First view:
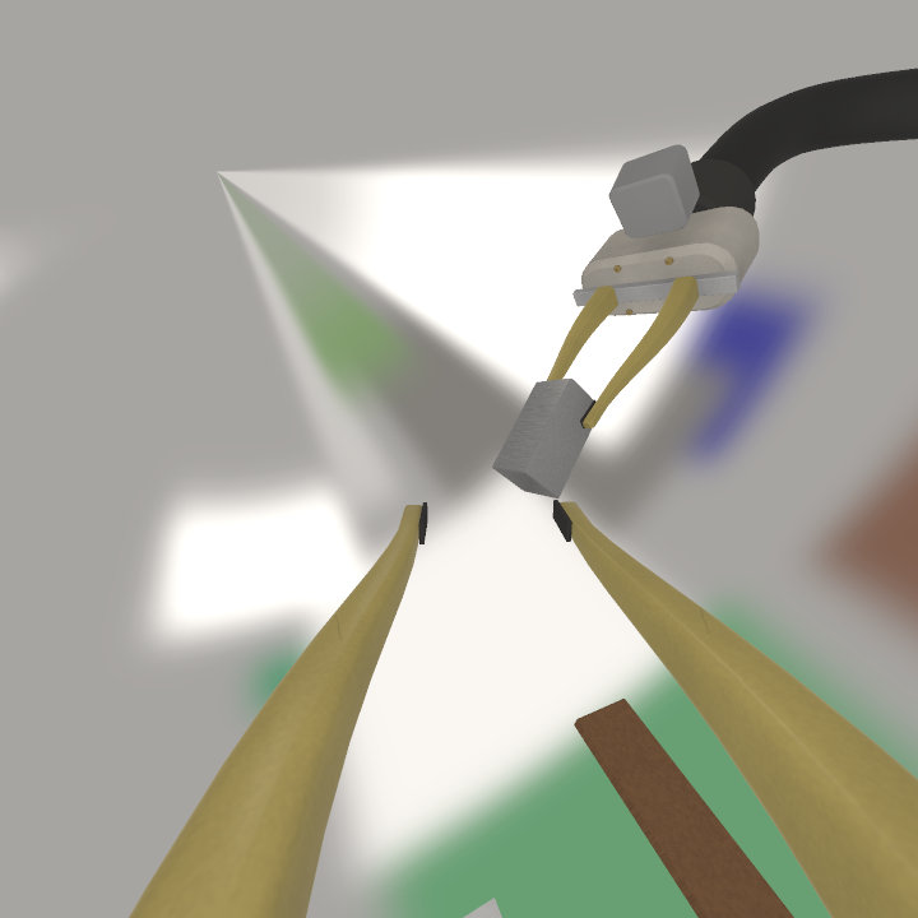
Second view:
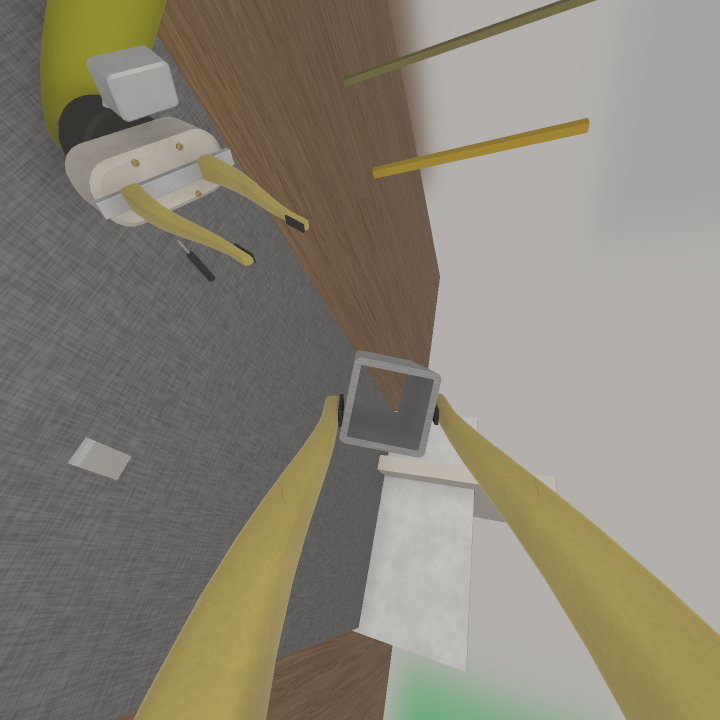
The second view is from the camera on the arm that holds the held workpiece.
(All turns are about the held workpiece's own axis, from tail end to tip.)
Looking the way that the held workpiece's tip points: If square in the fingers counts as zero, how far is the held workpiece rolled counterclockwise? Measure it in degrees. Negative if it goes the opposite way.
-13
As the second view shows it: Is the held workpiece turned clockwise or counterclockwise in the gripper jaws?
Clockwise
